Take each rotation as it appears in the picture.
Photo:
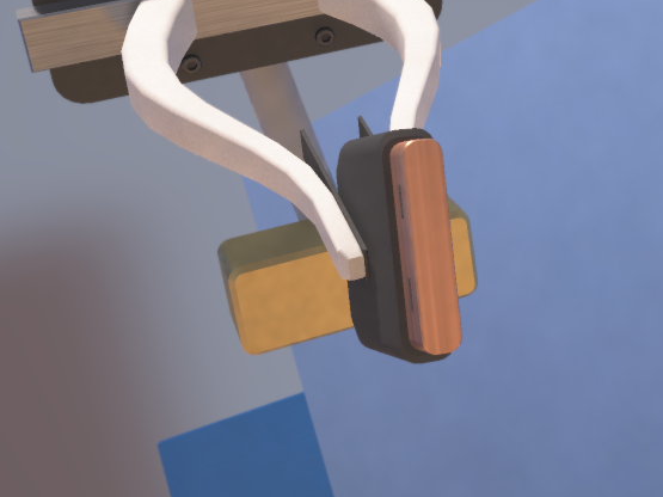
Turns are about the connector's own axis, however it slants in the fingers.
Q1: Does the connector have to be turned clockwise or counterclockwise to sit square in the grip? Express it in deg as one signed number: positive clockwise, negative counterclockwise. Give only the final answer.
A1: -8
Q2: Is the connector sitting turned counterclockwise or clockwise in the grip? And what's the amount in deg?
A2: 8° clockwise
